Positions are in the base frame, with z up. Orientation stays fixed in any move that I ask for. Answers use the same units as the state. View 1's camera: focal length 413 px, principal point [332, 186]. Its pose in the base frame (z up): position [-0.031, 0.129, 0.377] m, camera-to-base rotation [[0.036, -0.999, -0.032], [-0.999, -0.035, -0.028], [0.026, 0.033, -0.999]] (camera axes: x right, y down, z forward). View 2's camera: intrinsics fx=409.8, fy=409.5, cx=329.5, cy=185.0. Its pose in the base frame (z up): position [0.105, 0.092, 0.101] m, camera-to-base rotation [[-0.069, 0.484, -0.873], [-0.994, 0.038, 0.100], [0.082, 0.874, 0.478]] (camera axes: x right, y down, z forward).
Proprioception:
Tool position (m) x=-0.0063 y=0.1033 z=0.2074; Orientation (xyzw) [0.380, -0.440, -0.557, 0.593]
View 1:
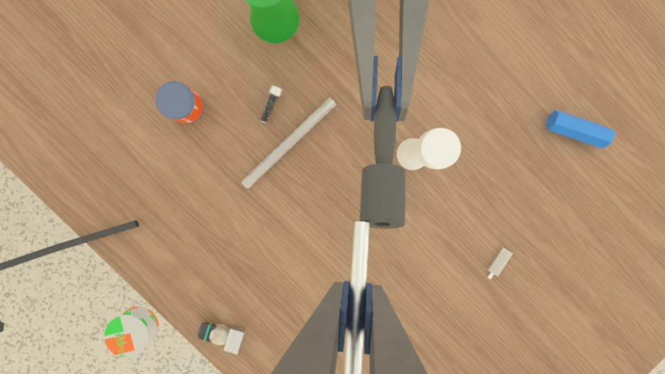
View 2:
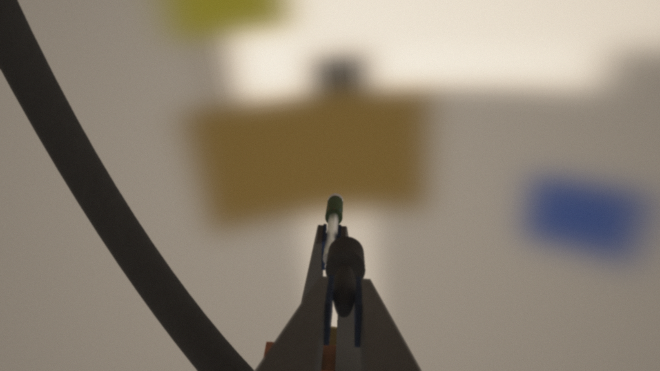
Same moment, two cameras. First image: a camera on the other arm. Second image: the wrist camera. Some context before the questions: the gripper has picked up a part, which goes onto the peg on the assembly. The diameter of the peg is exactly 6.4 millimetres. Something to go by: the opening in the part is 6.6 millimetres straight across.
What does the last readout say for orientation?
[0.380, -0.440, -0.557, 0.593]
